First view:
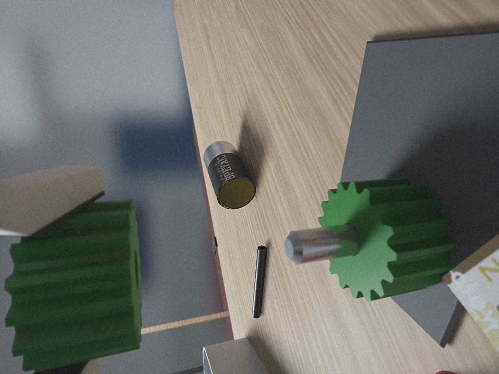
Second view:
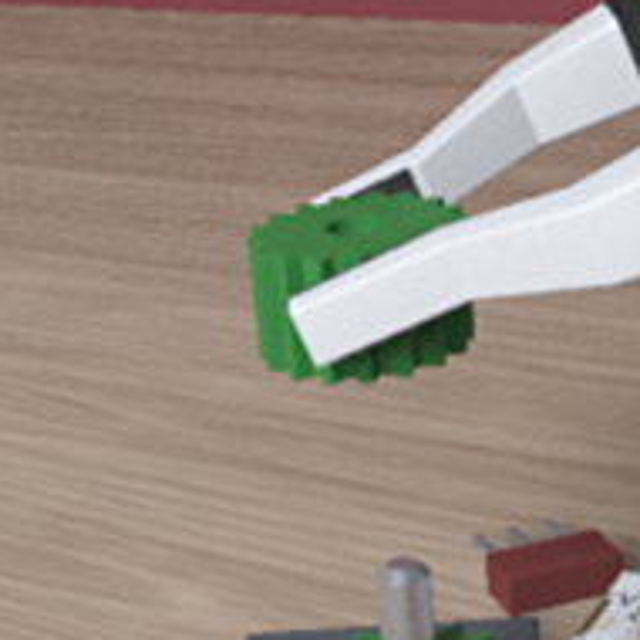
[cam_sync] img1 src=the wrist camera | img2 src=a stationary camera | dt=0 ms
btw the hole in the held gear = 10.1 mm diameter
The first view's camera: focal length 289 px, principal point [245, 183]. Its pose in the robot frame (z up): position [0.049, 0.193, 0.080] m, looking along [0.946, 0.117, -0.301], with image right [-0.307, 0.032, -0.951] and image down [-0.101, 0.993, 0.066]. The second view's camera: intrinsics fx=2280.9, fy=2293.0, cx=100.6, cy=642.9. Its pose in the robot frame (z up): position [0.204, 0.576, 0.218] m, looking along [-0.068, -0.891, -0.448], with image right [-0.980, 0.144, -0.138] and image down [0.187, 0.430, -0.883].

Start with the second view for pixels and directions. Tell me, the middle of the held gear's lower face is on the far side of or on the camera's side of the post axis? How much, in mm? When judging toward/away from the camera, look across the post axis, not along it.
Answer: 1.4 mm to the camera's side

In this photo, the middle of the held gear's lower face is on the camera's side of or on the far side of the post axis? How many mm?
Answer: 1.4 mm to the camera's side
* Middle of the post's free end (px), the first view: [288, 248]
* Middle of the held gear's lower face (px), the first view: [136, 269]
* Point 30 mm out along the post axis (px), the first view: [182, 264]
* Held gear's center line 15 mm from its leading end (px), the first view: [69, 279]
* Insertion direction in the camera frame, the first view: [0.95, -0.07, 0.30]
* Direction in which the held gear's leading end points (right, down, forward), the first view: [0.95, -0.07, 0.30]
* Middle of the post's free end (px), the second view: [402, 563]
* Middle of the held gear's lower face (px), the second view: [366, 345]
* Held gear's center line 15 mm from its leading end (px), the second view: [358, 258]
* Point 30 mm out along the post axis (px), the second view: [388, 403]
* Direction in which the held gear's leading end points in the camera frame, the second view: [0.14, 0.88, 0.45]
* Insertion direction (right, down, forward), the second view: [0.14, 0.88, 0.45]
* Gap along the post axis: 41.2 mm
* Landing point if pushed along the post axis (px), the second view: [386, 568]
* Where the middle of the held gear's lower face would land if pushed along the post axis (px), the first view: [284, 247]
